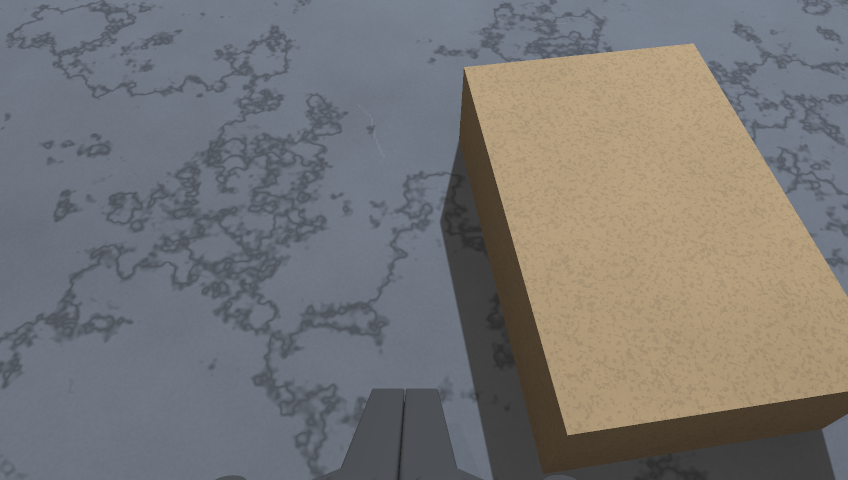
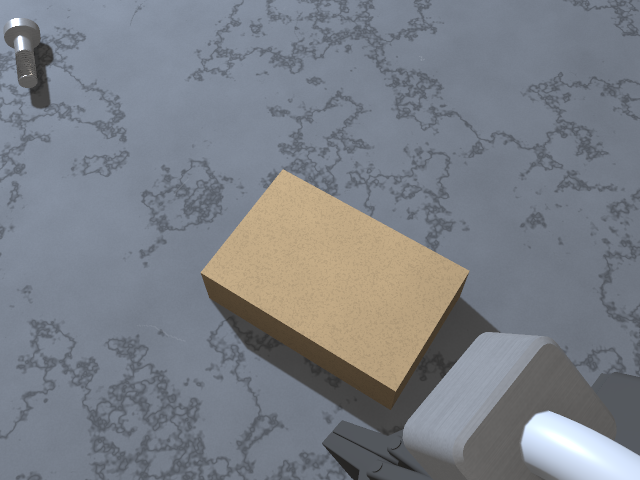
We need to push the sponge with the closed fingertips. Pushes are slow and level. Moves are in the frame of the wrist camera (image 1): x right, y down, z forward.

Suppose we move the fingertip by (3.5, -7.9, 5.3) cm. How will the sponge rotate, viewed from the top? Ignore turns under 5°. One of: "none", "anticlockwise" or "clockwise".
clockwise

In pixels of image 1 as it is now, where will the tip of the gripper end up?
(538, 92)

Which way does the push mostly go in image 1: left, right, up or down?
up

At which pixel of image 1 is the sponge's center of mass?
(627, 232)

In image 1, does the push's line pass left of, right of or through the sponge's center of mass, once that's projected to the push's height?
Left of it

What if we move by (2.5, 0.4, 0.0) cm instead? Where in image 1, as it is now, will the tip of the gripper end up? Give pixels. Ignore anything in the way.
(537, 464)

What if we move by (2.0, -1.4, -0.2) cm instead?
(513, 370)

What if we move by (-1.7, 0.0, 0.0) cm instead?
(316, 443)
